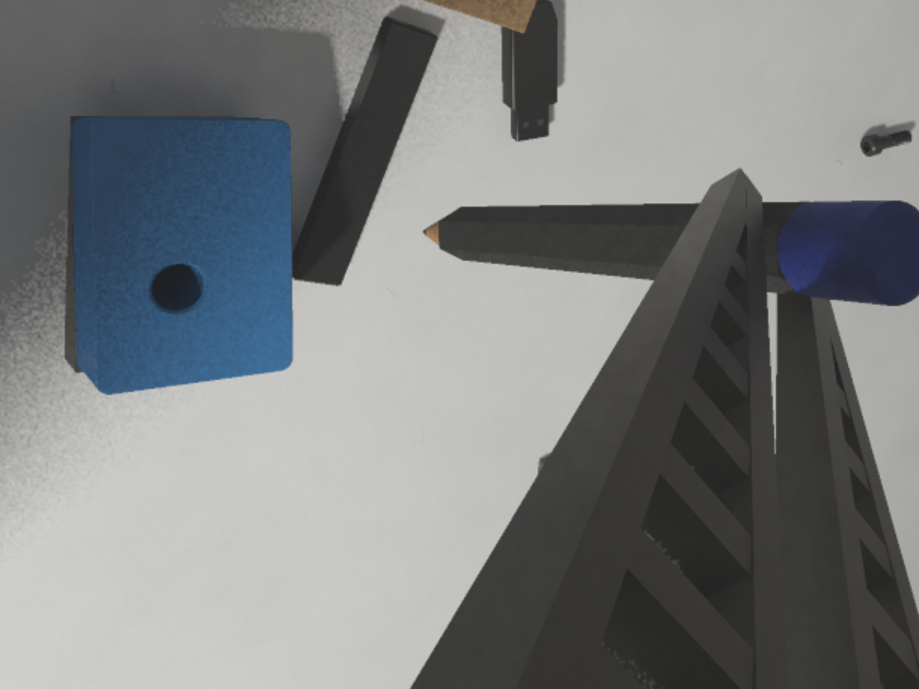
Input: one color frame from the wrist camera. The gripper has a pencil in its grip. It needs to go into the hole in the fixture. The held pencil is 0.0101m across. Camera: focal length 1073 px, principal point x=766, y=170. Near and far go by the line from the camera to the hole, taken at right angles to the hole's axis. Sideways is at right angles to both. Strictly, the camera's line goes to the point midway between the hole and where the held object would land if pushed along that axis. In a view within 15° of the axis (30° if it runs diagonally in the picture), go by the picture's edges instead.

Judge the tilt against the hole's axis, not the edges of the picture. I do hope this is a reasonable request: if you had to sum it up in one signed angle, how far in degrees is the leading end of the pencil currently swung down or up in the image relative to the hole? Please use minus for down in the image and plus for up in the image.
-2°

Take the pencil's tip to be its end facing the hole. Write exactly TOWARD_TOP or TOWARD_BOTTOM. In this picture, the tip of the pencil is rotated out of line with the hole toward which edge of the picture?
TOWARD_BOTTOM

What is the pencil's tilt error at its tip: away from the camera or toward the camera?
The tip is off by 7° away from the camera.

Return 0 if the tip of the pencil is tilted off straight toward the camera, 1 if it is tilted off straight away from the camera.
1

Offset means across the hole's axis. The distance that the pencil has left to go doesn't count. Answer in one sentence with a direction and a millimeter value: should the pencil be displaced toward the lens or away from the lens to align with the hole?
It should be displaced 15.7 mm toward the lens.

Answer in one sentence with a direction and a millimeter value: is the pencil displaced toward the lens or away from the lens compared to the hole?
It is displaced 15.7 mm away from the lens.

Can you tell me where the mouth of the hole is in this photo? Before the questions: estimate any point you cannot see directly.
x=178, y=287

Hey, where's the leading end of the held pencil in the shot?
x=425, y=231

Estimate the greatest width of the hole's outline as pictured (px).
53

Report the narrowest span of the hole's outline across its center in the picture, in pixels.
46

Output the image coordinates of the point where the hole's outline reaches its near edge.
x=154, y=279

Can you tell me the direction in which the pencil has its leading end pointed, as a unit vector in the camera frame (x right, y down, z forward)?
[-0.58, 0.03, 0.82]

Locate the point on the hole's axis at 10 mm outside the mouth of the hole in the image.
x=188, y=293

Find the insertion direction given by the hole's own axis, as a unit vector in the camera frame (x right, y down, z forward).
[-0.64, -0.05, 0.76]

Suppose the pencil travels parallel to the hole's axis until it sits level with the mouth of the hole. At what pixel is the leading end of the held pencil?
x=293, y=200

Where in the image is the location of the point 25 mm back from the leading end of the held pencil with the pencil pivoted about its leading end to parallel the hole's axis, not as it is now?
x=478, y=244
